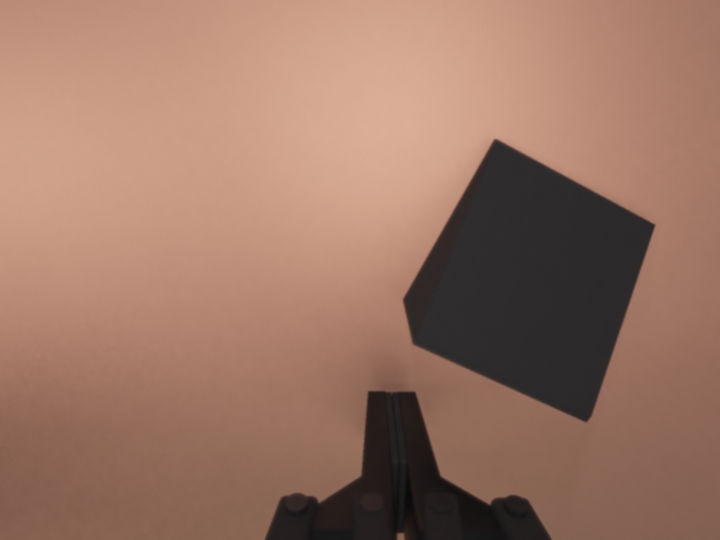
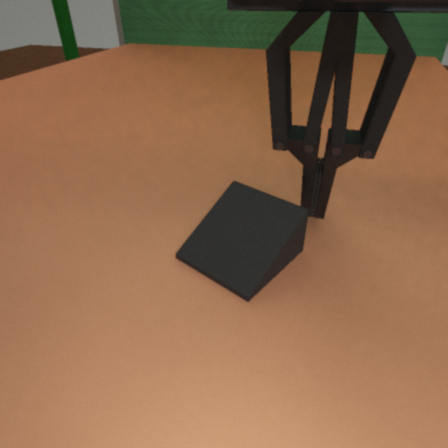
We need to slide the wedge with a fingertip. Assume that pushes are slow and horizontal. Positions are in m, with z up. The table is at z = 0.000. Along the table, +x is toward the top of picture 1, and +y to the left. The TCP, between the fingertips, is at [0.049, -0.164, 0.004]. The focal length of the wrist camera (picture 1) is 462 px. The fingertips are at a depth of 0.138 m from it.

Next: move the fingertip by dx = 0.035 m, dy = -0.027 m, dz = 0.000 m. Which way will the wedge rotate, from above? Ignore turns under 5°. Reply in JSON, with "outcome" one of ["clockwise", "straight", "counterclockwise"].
{"outcome": "straight"}
